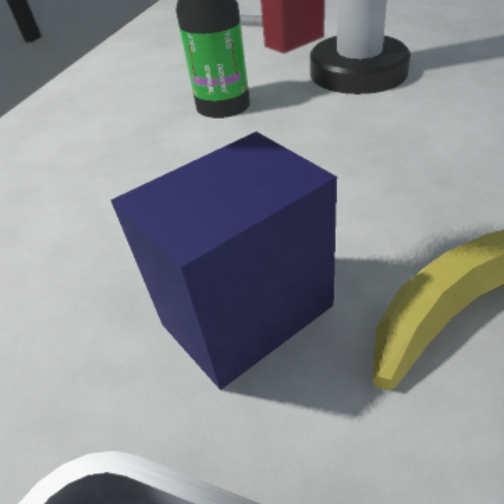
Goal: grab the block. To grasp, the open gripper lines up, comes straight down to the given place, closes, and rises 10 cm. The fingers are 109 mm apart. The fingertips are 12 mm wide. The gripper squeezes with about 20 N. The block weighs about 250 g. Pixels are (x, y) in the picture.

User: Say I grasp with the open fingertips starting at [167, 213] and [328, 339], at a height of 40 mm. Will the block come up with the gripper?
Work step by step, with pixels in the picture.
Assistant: Way in: clear.
The fingers overlap it by 37 mm from their tips.
Width at the pads: 50 mm
Once gripped, the pads press on it head-on.
Weight: about 250 g
Center of mass: [238, 260], 4 mm horizontally from the middle of where it's gripped
The pads can hold that.
Answer: Yes.
